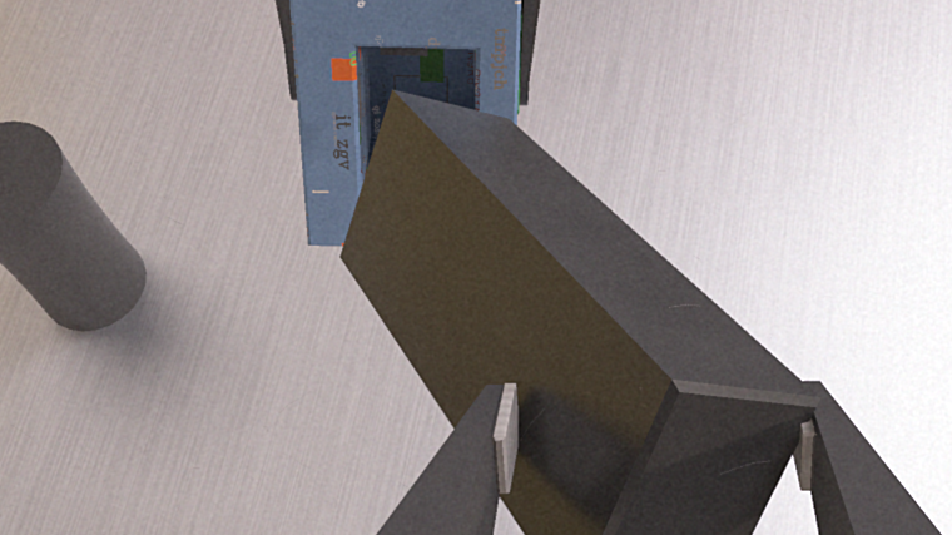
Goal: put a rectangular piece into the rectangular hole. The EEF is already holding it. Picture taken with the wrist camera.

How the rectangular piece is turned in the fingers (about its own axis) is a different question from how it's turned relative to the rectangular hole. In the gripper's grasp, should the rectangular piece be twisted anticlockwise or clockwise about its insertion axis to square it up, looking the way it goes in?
Anticlockwise
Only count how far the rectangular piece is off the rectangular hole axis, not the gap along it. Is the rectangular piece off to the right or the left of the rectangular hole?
It's off to the right.
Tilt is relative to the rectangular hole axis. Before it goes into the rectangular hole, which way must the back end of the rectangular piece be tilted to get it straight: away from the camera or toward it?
The back end must be tilted 3° away from the camera.
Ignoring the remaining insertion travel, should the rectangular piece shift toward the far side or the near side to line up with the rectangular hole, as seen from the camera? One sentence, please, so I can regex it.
It should shift toward the far side.
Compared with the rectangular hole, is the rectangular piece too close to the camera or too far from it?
Too close
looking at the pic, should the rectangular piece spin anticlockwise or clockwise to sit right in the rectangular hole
anticlockwise
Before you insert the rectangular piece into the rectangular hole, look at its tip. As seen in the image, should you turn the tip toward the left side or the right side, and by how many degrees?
The right side, 21 degrees
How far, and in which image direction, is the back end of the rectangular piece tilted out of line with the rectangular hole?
21° to the right
